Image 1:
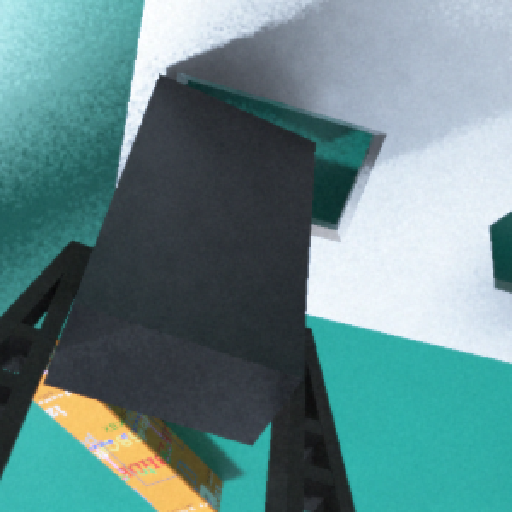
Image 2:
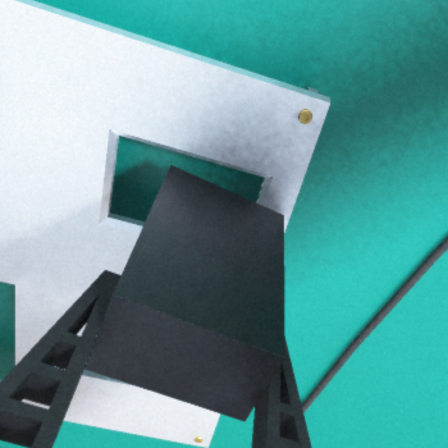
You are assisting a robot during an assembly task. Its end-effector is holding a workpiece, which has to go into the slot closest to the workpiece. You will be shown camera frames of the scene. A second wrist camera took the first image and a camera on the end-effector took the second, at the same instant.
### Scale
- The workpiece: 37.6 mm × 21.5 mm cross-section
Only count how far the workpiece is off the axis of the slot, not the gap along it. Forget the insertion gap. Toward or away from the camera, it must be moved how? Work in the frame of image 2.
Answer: Toward the camera
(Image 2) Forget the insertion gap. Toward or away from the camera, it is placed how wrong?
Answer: Too far away from the camera
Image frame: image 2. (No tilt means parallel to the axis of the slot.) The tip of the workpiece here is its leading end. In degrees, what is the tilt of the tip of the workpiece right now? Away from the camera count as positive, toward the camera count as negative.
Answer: +4°
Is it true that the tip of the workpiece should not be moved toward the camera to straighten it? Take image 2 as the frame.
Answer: No
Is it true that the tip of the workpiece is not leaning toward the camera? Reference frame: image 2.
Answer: Yes
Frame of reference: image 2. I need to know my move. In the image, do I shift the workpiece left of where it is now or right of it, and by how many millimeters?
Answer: Left of it, 11.2 mm
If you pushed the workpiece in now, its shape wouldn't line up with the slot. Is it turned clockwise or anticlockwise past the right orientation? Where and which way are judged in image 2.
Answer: It's turned clockwise past it.
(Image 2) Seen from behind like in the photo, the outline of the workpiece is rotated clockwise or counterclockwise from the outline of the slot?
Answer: clockwise
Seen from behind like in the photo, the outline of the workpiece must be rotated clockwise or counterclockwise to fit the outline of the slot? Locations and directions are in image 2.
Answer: counterclockwise
